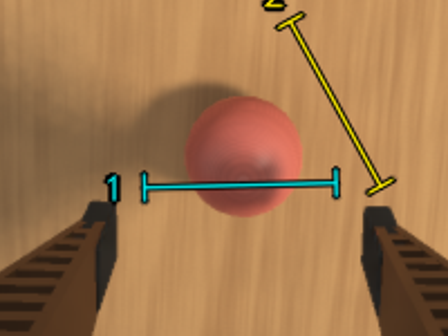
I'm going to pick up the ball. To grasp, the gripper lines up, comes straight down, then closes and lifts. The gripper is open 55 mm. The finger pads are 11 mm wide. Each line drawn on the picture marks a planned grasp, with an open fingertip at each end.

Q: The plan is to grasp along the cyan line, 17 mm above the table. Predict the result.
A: It's held firmly, and lifts cleanly.
